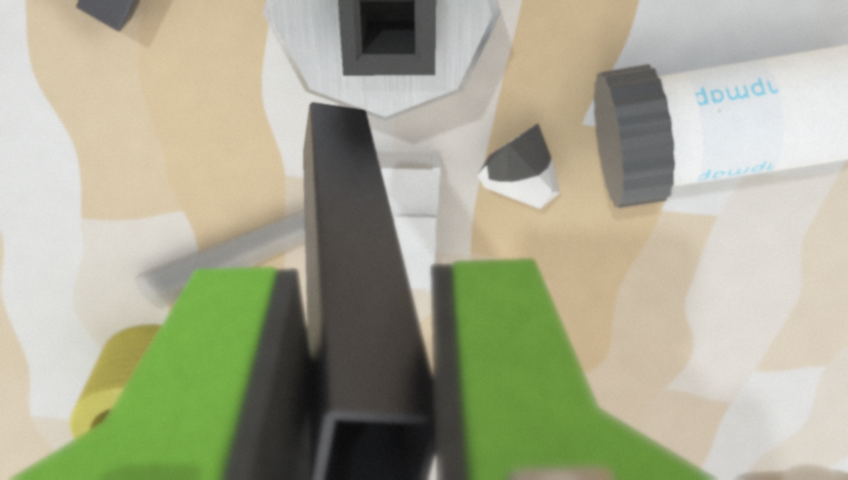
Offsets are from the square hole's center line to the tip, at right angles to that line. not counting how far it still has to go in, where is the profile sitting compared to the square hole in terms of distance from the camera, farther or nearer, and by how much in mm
farther, 12.1 mm

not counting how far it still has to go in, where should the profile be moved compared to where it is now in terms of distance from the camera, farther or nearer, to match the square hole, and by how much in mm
nearer, 12.1 mm

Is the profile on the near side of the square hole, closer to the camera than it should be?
No

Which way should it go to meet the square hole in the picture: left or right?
Right

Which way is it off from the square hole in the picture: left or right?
Left

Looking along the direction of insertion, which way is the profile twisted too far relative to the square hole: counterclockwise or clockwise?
clockwise

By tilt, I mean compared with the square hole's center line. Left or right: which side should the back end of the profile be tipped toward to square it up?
Left

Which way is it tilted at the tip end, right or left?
left

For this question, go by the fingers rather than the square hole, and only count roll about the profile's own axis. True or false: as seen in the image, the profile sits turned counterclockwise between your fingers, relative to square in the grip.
False

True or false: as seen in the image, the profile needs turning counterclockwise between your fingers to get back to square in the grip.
True

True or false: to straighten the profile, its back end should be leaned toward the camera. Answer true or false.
false
